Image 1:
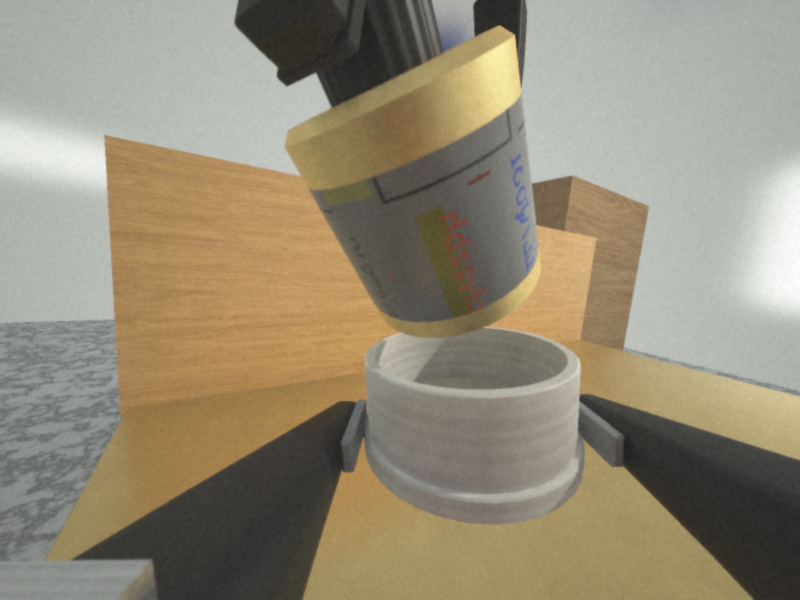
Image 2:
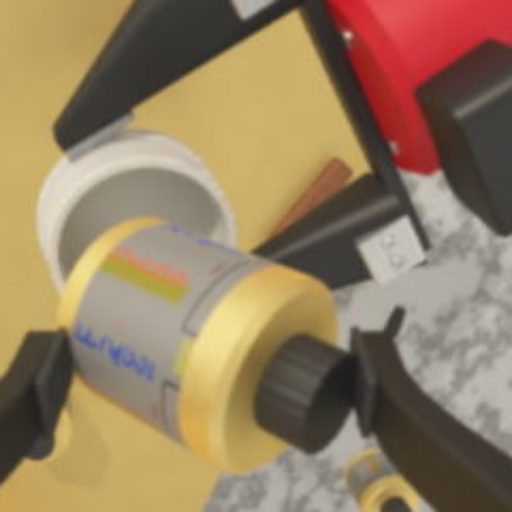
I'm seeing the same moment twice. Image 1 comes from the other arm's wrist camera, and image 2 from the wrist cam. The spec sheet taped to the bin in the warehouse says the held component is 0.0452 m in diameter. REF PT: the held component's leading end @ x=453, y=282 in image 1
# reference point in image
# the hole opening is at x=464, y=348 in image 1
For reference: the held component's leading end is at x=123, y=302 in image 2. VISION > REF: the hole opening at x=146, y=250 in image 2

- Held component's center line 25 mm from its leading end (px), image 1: x=426, y=201
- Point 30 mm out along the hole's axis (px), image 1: x=462, y=229
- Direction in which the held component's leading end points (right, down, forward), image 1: [0.37, 0.73, 0.57]
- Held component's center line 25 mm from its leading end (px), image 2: x=199, y=339
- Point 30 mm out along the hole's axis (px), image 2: x=170, y=301
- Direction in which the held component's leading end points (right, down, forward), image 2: [-0.77, -0.34, 0.54]
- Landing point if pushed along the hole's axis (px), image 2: x=113, y=275
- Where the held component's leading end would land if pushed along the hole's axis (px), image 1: x=454, y=337
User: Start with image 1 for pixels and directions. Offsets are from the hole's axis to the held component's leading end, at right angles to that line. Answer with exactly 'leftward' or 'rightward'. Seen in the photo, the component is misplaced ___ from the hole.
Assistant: leftward
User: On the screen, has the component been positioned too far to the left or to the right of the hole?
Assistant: It has been positioned too far to the left.
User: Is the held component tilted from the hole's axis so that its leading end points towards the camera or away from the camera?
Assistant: Away
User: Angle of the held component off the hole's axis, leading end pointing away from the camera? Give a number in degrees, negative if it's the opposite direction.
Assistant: +32
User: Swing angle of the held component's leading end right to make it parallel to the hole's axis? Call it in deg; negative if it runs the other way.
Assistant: -14
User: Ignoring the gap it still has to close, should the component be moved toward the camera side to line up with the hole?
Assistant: Yes
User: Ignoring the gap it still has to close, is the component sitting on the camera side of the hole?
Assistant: No
